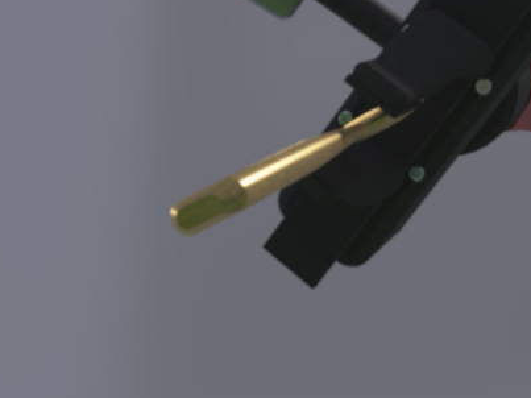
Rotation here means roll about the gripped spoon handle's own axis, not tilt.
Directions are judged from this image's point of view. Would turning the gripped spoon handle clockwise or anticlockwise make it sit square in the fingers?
Anticlockwise
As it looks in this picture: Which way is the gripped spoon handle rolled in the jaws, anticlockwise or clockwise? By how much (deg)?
25° clockwise
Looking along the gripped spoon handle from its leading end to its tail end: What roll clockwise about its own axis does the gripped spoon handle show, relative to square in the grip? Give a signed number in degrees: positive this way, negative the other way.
25
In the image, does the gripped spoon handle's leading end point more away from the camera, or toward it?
Toward
